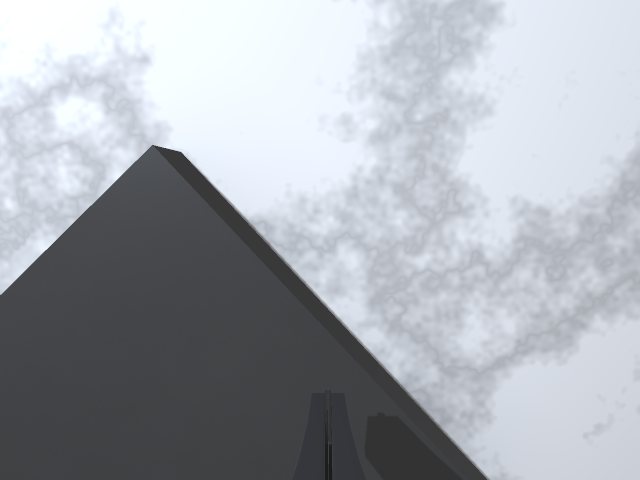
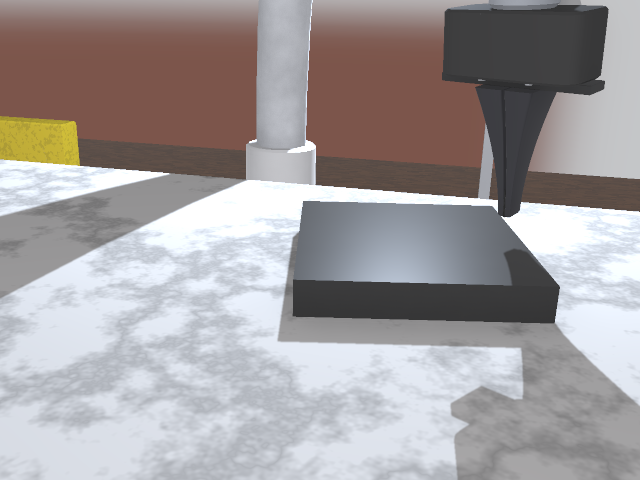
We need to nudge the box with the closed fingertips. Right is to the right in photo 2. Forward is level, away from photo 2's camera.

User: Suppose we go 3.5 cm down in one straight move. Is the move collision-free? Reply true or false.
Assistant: false
